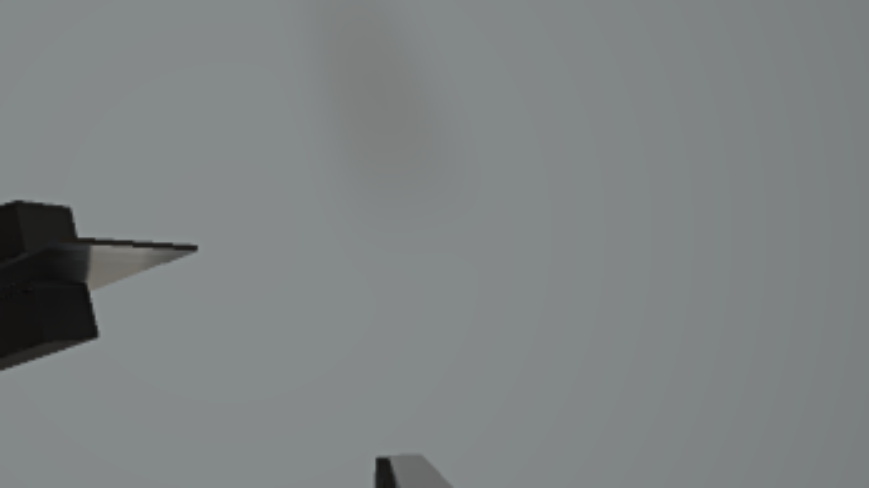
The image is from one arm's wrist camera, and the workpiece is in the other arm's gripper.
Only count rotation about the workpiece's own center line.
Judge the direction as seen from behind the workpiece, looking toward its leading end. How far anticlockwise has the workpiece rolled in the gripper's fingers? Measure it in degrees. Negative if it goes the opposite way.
8
